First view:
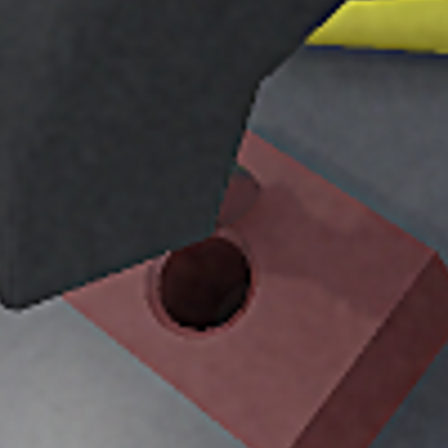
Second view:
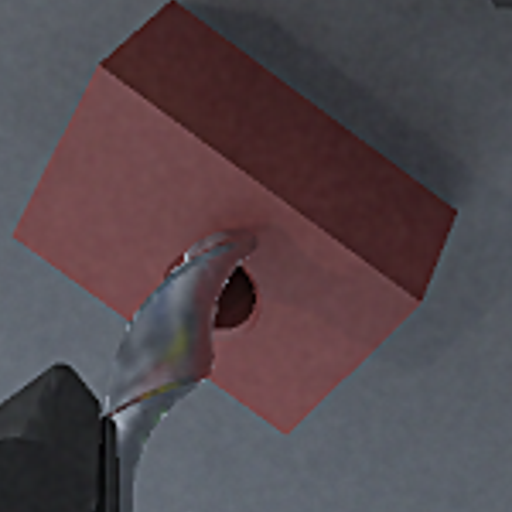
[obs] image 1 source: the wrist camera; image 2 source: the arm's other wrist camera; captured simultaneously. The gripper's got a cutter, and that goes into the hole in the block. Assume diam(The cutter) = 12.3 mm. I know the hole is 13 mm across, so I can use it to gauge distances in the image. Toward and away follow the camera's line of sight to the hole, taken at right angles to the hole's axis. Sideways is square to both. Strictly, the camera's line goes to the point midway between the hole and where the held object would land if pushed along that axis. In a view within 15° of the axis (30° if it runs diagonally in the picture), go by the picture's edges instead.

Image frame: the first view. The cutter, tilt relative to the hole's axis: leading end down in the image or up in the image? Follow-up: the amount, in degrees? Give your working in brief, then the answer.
Leading end at (219, 207)
10 mm back along its center line: (193, 191)
If it were straight, that would be at (192, 182)
The difference has a component of 8.9 px down in the image
At about 7.58 px/mm, that's 8.9 / 7.58 = 1.2 mm
Its back end leans asin(1.2 / 10) = 7° that way, so its leading end points up in the image
=> Up, 7 deg

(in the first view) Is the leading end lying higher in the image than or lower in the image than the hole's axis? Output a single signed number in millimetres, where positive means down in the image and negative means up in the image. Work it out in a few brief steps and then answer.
Leading end at (219, 207), hole at (200, 279)
Gap along the axis ≈ 2.0 mm
Pushed straight in, it lands at (224, 212)
Its miss has a component of 64.1 px up in the image
Scale that way ≈ 7.27 px/mm
Offset = 64.1 / 7.27 = 8.8 mm
=> -8.8

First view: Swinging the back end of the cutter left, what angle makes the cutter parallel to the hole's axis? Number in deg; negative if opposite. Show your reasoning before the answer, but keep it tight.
Leading end at (219, 207)
10 mm back along its center line: (193, 191)
If it were straight, that would be at (192, 182)
The difference has a component of 0.9 px right
At about 7.67 px/mm, that's 0.9 / 7.67 = 0.1 mm
Its back end leans asin(0.1 / 10) = 1° that way, so its leading end points left
=> 1
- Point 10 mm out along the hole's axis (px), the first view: (172, 258)
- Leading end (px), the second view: (220, 250)
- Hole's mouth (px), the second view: (210, 297)
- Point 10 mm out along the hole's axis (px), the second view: (187, 332)
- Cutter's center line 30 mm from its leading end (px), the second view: (147, 391)
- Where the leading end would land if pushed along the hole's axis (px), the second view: (225, 243)

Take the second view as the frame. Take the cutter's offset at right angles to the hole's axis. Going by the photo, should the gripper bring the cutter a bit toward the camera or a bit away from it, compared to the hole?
A bit away from the camera, 9.2 mm.

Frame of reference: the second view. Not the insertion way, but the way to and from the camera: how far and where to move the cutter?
9.2 mm farther from the camera
